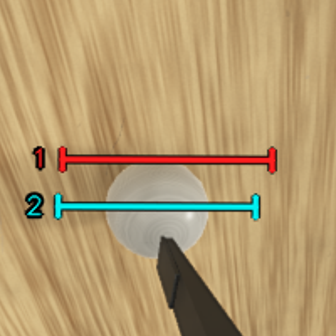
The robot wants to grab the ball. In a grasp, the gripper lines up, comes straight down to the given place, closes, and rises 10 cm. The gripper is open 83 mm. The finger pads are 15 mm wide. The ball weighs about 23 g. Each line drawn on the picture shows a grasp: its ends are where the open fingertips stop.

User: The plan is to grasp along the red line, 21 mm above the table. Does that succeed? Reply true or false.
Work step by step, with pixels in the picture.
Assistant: Open fingertips: (62, 159) and (272, 160)
Way in: clear.
The fingers overlap it by 15 mm from their tips.
They only catch its edge, so the first finger pushes it aside.
Answer: false
